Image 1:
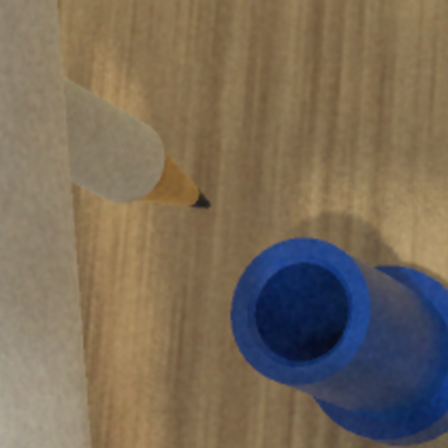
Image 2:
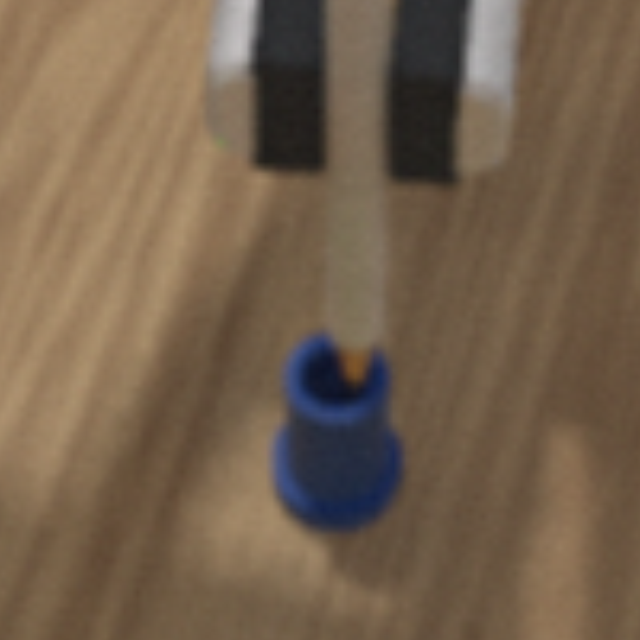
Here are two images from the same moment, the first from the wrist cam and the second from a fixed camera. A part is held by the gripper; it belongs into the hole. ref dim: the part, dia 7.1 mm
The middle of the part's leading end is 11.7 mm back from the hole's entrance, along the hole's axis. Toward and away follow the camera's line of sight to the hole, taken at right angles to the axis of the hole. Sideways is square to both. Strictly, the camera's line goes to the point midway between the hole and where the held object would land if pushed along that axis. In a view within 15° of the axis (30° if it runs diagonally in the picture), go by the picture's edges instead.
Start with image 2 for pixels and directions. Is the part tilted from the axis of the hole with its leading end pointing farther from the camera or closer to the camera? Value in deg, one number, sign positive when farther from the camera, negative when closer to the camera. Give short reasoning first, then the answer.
If it were straight, the part would be seen about 29° from end-on
It's seen about 29° from end-on
Its back end leans 29 - 29 = 0°
=> 0

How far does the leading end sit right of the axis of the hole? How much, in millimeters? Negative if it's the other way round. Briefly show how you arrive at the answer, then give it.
Leading end at [355, 389], hole at [337, 376]
Gap along the axis ≈ 11.7 mm
Pushed straight in, it lands at [355, 432]
Its miss has a component of 18.6 px right
Scale that way ≈ 7.76 px/mm
Offset = 18.6 / 7.76 = 2.4 mm
=> 2.4

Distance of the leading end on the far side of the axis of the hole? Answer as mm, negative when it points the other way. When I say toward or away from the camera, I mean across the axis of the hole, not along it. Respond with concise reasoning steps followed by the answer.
Image 2: leading end at [355, 389], hole at [337, 376]
Image 1: leading end at [207, 204], hole at [299, 310]
Let g be the gap along the axis, d the offset away from image 2's camera, and s the offset to the right in image 2
s ≈ 2.4 mm
In image 2 it looks -1.6 mm out along the axis: 0.48 g + 0.88 d = -1.6
In image 1 it looks 11.2 mm out along the axis: 0.41 g - 0.57 d + 0.71 s = 11.2
Solving: g = 11.7 mm, d = -8.2 mm
=> -8.2
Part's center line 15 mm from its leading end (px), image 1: [132, 165]
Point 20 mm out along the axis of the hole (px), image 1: [208, 267]
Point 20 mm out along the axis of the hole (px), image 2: [337, 300]
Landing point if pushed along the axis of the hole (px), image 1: [258, 232]
